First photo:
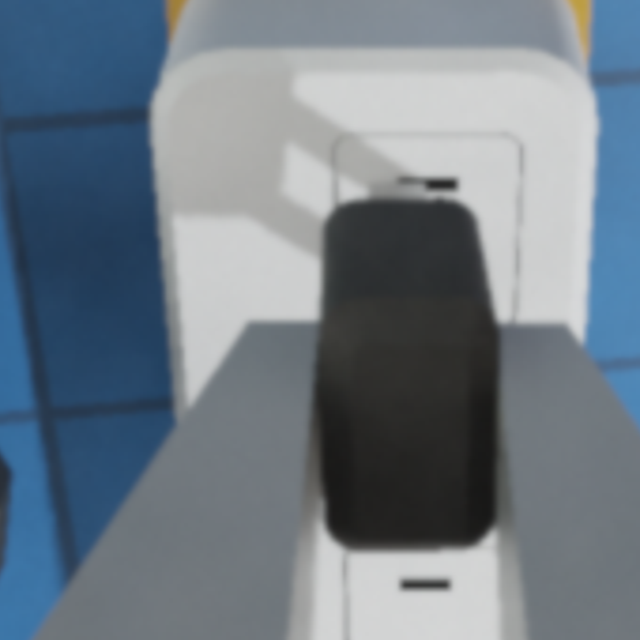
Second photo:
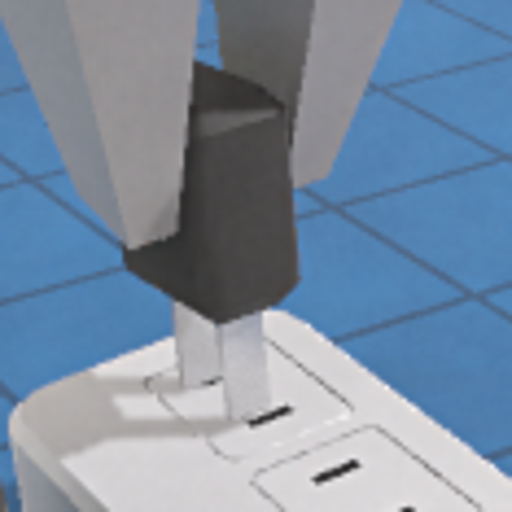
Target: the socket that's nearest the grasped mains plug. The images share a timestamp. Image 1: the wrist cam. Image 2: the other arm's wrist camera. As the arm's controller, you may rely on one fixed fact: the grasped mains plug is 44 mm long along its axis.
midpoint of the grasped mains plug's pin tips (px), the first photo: (396, 240)
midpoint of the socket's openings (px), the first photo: (427, 234)
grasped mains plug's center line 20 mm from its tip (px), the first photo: (402, 321)
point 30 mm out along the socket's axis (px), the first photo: (431, 396)
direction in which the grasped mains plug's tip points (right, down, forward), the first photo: [-0.02, -0.35, 0.94]
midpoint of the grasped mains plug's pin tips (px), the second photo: (225, 398)
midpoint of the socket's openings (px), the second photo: (246, 395)
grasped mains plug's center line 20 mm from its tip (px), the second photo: (209, 260)
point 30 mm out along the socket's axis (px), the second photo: (231, 197)
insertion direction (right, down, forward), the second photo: [0.10, 0.74, 0.67]
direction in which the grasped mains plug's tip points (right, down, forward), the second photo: [0.14, 0.81, 0.57]
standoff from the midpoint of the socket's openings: 1 mm
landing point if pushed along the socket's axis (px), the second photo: (225, 404)
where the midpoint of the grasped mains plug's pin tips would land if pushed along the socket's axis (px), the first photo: (396, 235)
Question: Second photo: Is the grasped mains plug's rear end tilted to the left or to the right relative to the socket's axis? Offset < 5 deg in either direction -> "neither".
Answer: neither
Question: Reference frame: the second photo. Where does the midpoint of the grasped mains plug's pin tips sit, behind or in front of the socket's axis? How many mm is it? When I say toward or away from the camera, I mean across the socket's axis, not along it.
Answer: 2 mm in front
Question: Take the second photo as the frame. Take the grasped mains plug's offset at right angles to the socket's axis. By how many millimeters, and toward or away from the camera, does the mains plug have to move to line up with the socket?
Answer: 2 mm away from the camera.
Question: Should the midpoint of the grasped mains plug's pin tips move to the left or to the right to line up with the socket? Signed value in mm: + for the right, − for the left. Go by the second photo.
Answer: 3
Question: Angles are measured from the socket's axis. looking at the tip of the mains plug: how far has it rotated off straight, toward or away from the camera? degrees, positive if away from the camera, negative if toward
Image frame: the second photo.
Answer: -7°
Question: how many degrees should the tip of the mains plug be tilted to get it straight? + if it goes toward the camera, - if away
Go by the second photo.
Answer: -7°
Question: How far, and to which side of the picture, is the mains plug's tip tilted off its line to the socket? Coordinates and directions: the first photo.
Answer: 2° to the left
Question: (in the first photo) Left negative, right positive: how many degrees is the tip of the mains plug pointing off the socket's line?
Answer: -2°
